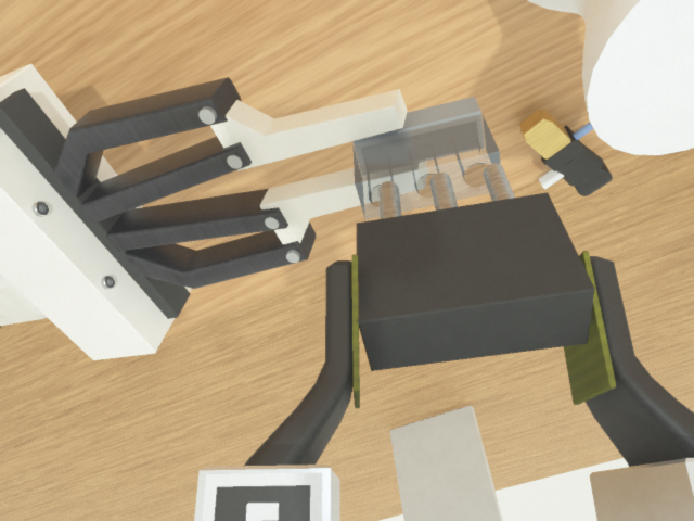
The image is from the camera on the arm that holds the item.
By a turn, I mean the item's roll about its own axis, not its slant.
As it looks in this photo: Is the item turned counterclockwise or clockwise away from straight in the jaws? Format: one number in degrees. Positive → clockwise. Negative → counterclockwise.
-10
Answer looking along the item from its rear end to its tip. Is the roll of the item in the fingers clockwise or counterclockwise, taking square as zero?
counterclockwise
